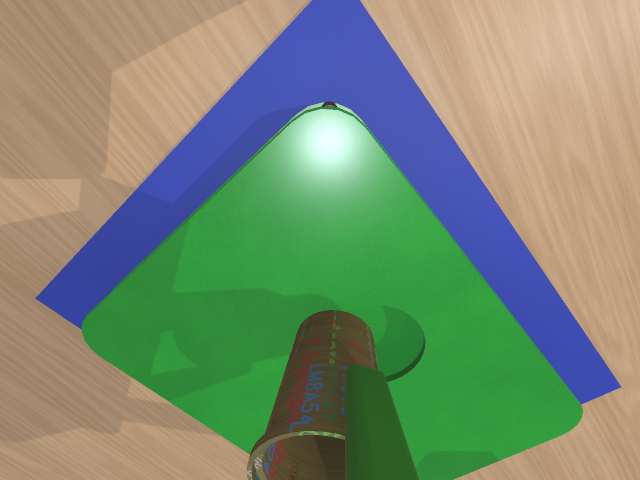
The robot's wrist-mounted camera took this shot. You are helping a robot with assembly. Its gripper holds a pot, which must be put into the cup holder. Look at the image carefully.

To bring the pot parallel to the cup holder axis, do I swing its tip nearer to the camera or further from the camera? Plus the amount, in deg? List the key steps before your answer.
Tip at (334, 342)
30 mm back along its center line: (326, 437)
If it were straight, that would be at (337, 440)
The difference has a component of 3.9 px nearer to the camera
At about 2.91 px/mm, that's 3.9 / 2.91 = 1.3 mm
Its tail end leans asin(1.3 / 30) = 2° that way, so its tip points further from the camera
Final answer: nearer, 2°
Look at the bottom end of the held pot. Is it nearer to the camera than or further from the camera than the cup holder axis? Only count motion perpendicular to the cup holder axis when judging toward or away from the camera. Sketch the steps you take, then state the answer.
Tip at (334, 342), cup holder at (372, 347)
Gap along the axis ≈ 10.9 mm
Pushed straight in, it lands at (334, 318)
Its miss has a component of 31.6 px nearer to the camera
Scale that way ≈ 2.29 px/mm
Offset = 31.6 / 2.29 = 13.8 mm
Final answer: nearer
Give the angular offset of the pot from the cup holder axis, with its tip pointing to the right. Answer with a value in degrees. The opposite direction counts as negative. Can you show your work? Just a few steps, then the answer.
Tip at (334, 342)
30 mm back along its center line: (326, 437)
If it were straight, that would be at (337, 440)
The difference has a component of 10.2 px to the left
At about 4.56 px/mm, that's 10.2 / 4.56 = 2.2 mm
Its tail end leans asin(2.2 / 30) = 4° that way, so its tip points to the right
Final answer: 4
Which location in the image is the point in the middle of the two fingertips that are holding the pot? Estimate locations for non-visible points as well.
(334, 417)
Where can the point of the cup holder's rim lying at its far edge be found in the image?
(374, 384)
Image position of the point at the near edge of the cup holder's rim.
(369, 305)
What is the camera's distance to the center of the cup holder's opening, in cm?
12.2 cm
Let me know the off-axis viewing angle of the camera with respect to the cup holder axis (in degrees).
45°
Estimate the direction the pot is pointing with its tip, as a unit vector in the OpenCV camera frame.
[0.10, -0.41, 0.91]
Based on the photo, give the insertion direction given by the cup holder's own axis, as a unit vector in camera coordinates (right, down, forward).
[0.02, -0.44, 0.90]
